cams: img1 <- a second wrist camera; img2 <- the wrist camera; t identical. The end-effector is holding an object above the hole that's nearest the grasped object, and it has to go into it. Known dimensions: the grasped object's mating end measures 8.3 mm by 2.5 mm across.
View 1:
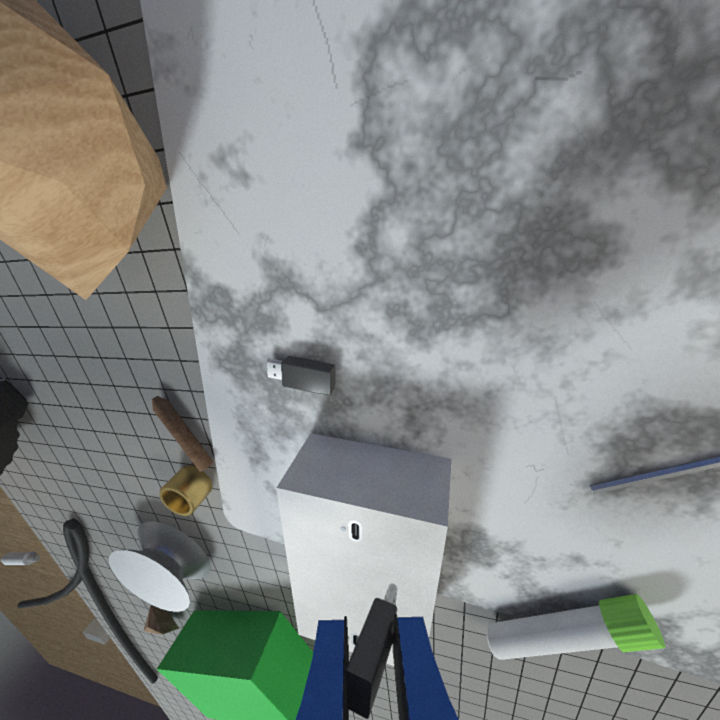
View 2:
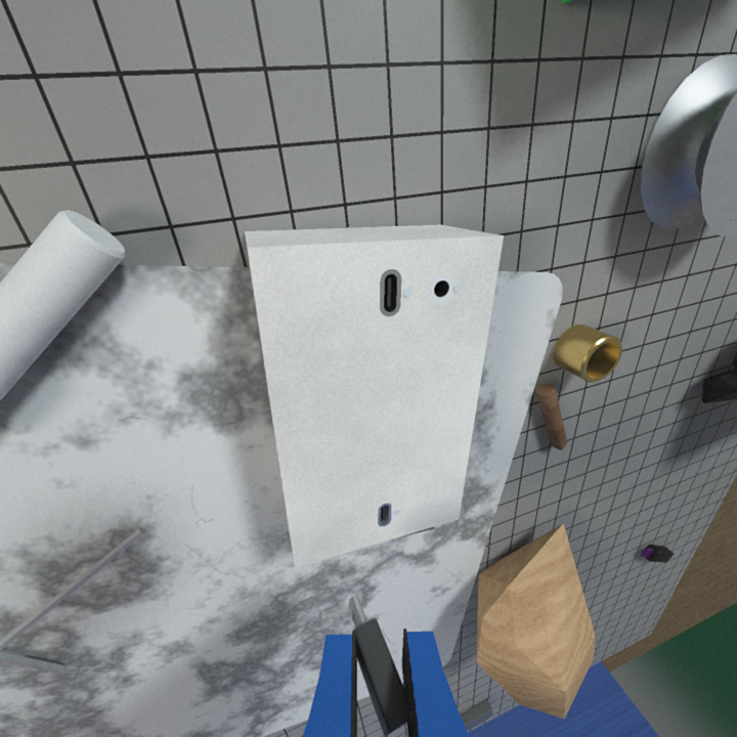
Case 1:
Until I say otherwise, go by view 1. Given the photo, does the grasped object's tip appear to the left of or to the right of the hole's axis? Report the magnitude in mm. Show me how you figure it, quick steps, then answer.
Tip at (392, 595), hole at (355, 531)
Gap along the axis ≈ 19.8 mm
Pushed straight in, it lands at (403, 533)
Its miss has a component of 47.5 px to the right
Scale that way ≈ 3.02 px/mm
Offset = 47.5 / 3.02 = 15.7 mm
=> Right, 15.7 mm

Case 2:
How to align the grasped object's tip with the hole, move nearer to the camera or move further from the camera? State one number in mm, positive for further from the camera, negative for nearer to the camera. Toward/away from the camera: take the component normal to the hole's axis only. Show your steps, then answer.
View 1: tip at (392, 595), hole at (355, 531)
View 2: tip at (352, 600), hole at (384, 515)
Let g be the gap along the axis, d the offset away from view 1's camera, and s the offset to the right in view 1
s ≈ 15.8 mm
In view 1 it looks 11.7 mm out along the axis: 0.82 g + 0.57 d - 0.04 s = 11.7
In view 2 it looks 15.2 mm out along the axis: 0.79 g - 0.55 d - 0.27 s = 15.2
Solving: g = 19.8 mm, d = -6.9 mm
=> 6.9

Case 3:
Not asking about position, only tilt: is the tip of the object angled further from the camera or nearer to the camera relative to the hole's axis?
Further

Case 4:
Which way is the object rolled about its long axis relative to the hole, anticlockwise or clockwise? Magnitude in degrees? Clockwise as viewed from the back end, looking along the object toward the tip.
Anticlockwise, 1 degree
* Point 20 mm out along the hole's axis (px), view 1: (336, 589)
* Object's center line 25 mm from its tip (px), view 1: (359, 688)
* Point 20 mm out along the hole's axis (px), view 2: (410, 571)
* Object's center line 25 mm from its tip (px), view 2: (396, 719)
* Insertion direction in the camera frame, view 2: [-0.31, -0.43, 0.85]
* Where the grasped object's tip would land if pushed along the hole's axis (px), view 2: (335, 538)

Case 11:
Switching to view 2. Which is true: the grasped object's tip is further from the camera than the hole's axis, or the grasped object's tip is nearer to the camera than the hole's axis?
Further
